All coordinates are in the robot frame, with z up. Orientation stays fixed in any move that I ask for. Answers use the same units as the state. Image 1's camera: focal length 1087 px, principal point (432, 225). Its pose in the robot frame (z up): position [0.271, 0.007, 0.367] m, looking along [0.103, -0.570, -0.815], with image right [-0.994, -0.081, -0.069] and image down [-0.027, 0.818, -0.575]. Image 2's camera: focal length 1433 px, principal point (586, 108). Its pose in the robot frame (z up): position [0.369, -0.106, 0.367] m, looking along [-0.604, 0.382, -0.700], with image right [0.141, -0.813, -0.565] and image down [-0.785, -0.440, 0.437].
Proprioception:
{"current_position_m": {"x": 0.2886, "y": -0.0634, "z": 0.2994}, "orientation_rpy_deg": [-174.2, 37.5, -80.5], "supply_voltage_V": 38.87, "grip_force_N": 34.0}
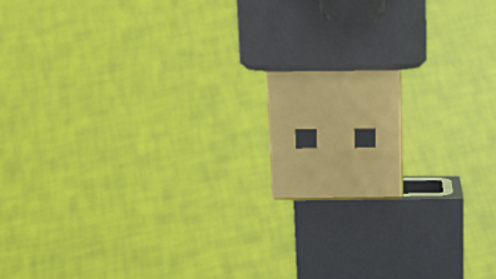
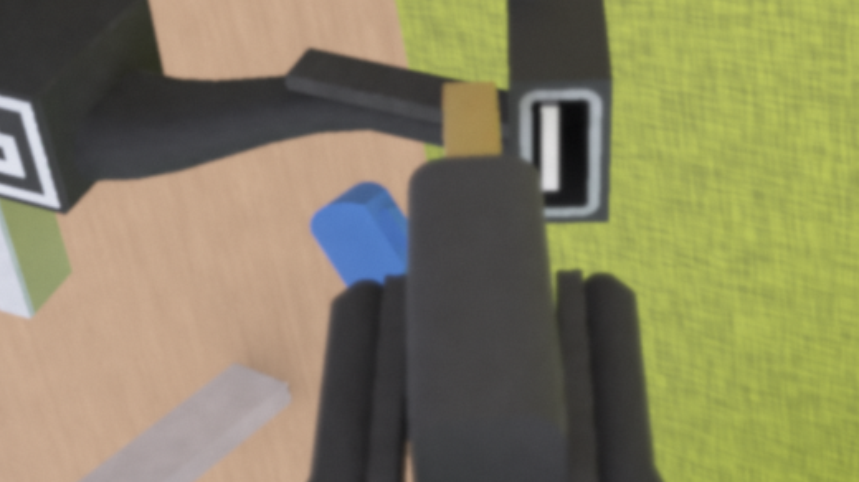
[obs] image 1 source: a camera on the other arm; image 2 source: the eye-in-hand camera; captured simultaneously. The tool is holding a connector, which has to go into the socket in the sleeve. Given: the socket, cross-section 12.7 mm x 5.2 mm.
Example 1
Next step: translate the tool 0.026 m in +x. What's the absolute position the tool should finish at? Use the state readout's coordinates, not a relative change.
{"x": 0.3146, "y": -0.0634, "z": 0.2994}
